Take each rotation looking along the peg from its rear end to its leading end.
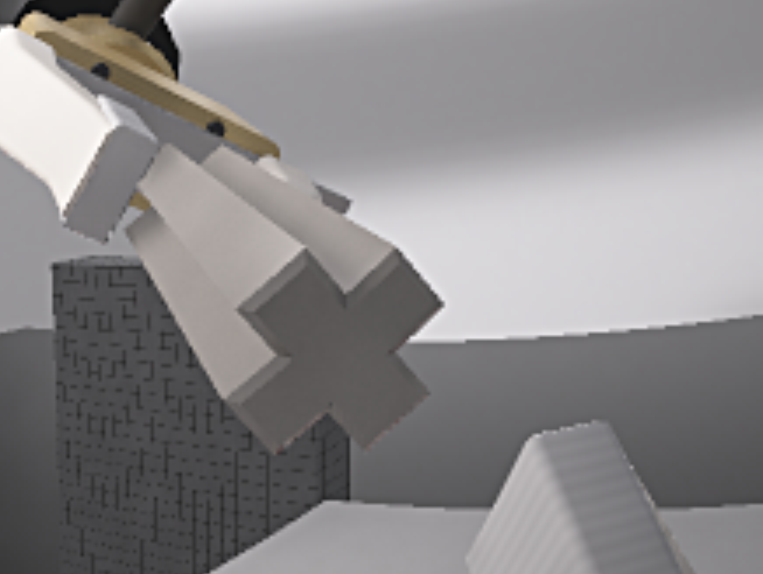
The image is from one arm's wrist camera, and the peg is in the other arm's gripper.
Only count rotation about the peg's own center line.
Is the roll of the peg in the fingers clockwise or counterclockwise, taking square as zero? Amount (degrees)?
22 degrees counterclockwise
